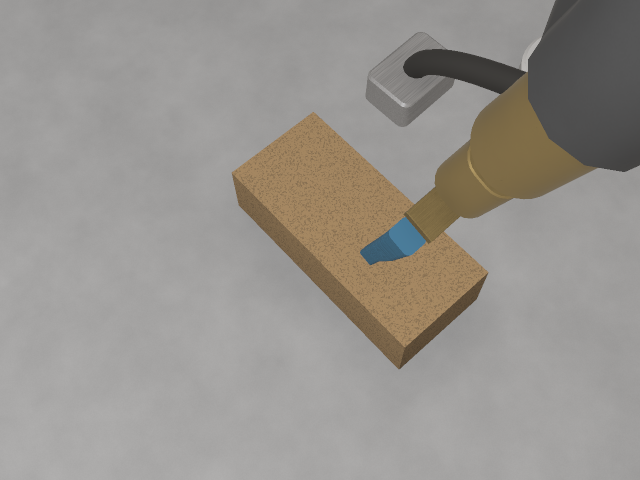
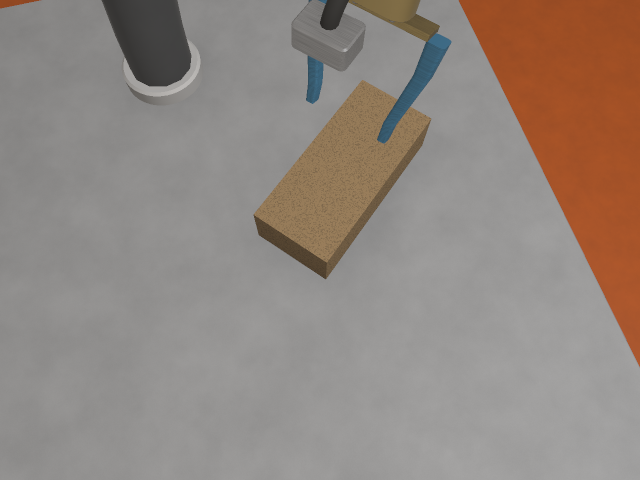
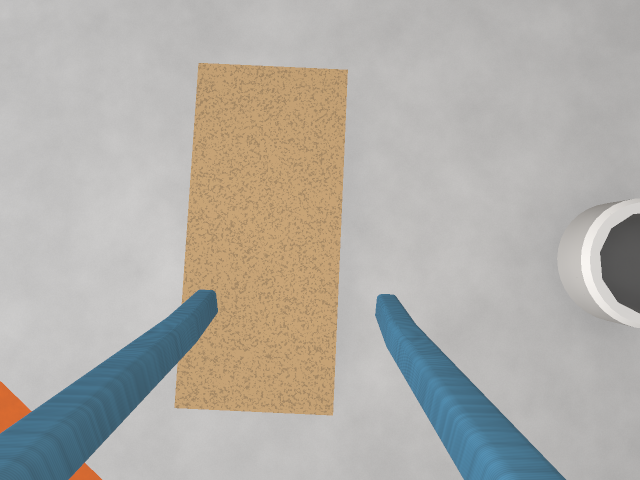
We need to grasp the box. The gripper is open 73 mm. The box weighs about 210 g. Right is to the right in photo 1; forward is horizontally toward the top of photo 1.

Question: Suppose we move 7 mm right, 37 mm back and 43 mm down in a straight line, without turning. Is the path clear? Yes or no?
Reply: No
